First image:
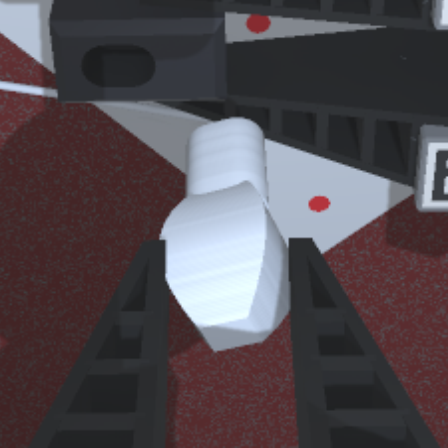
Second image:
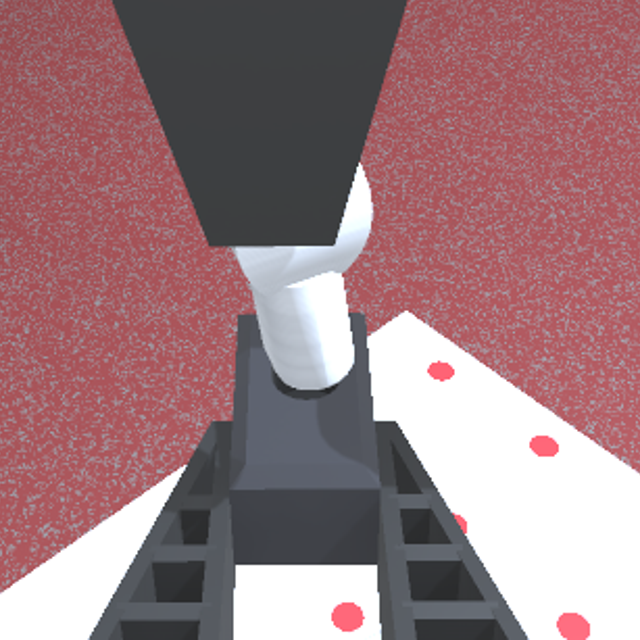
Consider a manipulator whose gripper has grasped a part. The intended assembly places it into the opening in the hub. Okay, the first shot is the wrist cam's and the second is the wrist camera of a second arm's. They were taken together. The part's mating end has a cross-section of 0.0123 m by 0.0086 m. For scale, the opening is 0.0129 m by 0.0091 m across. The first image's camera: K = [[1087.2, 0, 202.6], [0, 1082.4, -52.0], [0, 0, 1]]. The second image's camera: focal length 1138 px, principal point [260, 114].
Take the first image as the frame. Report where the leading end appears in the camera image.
[225, 138]
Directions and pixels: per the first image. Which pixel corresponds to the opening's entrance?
[118, 66]
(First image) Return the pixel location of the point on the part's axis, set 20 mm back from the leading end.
[228, 244]
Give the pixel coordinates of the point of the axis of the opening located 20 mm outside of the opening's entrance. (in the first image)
[109, 143]
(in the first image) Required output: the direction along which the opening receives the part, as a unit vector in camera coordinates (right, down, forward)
[0.00, -0.51, 0.86]
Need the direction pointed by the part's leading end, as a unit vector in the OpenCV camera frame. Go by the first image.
[0.00, -0.61, 0.79]
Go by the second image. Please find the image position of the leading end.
[308, 350]
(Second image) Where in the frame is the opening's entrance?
[306, 362]
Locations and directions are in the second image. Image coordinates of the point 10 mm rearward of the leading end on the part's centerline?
[295, 280]
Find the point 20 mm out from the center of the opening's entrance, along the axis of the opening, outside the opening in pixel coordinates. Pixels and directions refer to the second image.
[304, 241]
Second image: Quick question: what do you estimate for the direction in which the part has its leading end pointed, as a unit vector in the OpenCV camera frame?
[0.16, 0.83, 0.53]
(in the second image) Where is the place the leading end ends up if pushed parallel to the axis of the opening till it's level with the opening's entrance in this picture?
[309, 474]
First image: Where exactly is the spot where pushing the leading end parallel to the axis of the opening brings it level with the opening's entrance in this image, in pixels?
[223, 63]
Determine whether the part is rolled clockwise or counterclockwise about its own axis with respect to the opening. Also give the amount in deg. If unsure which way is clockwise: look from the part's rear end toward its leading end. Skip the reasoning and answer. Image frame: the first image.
19 deg counterclockwise
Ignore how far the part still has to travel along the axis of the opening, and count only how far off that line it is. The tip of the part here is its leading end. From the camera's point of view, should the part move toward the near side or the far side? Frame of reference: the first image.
Toward the far side.
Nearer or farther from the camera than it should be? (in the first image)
nearer
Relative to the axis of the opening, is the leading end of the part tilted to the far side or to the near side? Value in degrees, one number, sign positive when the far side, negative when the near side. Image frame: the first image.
-7
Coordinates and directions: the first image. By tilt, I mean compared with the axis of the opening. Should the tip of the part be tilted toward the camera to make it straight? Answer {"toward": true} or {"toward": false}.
{"toward": false}
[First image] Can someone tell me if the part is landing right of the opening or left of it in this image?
It's landing right of it.
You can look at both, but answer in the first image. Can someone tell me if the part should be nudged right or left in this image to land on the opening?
It should be nudged left.
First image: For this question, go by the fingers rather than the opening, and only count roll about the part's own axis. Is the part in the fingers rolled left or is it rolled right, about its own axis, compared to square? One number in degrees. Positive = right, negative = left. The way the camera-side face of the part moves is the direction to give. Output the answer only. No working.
-19
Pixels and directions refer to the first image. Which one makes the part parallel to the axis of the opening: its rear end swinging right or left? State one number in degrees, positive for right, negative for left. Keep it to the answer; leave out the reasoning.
-1
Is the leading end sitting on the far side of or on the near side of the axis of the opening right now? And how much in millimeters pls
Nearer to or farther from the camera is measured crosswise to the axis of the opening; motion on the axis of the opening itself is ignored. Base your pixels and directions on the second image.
18.1 mm to the near side
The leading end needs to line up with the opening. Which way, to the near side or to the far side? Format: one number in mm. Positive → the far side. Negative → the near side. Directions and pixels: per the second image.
18.1
